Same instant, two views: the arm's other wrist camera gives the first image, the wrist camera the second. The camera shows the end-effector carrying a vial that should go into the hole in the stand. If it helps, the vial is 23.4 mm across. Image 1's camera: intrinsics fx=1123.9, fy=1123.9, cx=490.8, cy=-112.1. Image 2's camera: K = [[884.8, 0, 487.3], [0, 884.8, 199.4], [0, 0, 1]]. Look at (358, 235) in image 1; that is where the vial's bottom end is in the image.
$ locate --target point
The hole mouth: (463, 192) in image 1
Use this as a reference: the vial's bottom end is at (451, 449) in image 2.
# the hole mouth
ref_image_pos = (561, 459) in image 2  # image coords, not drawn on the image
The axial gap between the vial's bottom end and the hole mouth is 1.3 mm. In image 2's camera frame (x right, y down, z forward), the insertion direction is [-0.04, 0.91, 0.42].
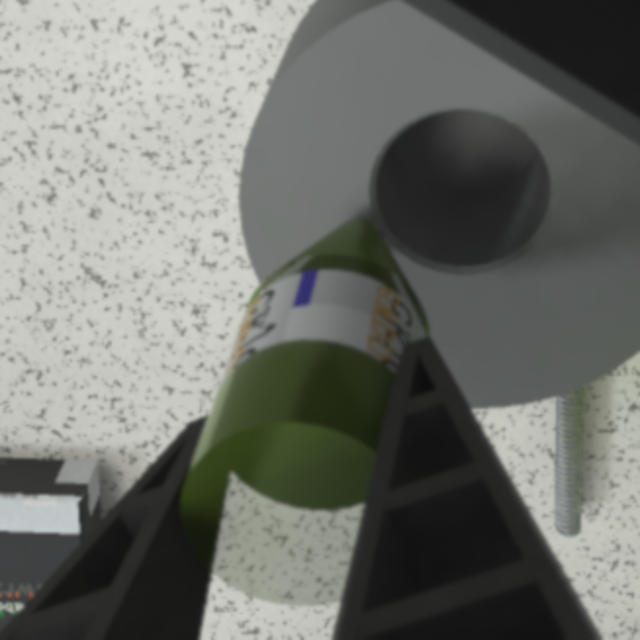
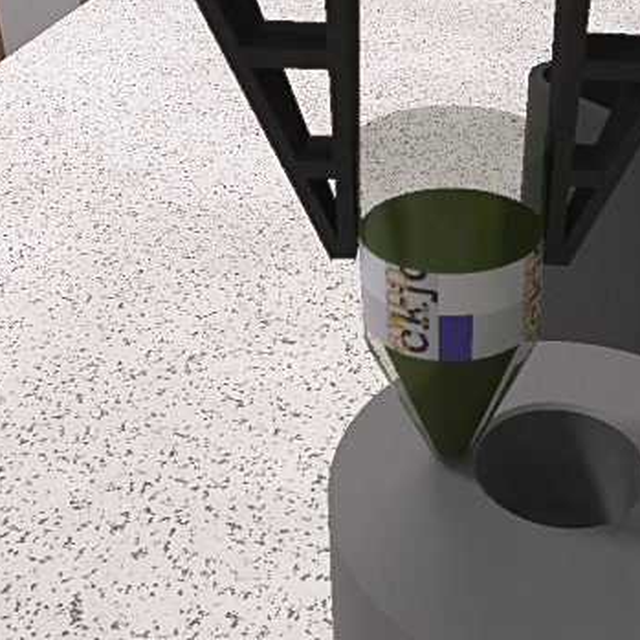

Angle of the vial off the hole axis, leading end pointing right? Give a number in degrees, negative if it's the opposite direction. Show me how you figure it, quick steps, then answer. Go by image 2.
Leading end at (451, 449)
30 mm back along its center line: (451, 270)
If it were straight, that would be at (457, 268)
The difference has a component of 5.6 px left
At about 7.68 px/mm, that's 5.6 / 7.68 = 0.7 mm
Its rear end leans asin(0.7 / 30) = 1° that way, so its leading end points right
Answer: 1

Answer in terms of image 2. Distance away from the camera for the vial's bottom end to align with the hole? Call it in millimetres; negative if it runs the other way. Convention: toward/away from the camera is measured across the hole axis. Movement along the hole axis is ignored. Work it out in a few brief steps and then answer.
Image 2: leading end at (451, 449), hole at (561, 459)
Image 1: leading end at (358, 235), hole at (463, 192)
Let g be the gap along the axis, d the offset away from image 2's camera, and s the offset to the right in image 2
s ≈ -16.0 mm
In image 2 it looks -0.7 mm out along the axis: 0.76 g + 0.65 d + 0.05 s = -0.7
In image 1 it looks 6.4 mm out along the axis: 0.51 g - 0.81 d - 0.3 s = 6.4
Solving: g = 1.2 mm, d = -1.2 mm
Answer: 1.2

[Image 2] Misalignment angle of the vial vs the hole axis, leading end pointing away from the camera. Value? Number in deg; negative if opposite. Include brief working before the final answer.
If it were straight, the vial would be seen about 49° from end-on
It's seen about 48° from end-on
Its rear end leans 49 - 48 = 1° closer to the camera, so its leading end points farther from the camera
Answer: 1
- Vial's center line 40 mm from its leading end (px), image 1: (310, 452)
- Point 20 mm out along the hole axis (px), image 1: (459, 277)
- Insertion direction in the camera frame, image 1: [0.00, -0.27, 0.96]
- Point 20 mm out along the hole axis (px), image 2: (573, 344)
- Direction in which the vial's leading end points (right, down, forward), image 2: [-0.02, 0.90, 0.44]
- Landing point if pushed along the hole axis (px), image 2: (451, 456)
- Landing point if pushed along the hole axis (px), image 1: (359, 230)

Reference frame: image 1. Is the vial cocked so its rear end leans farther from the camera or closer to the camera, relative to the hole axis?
Farther

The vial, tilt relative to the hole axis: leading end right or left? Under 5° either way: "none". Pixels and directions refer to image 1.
none

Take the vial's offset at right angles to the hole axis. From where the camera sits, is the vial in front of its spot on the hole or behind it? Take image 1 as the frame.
behind

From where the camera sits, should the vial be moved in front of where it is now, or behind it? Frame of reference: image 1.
in front
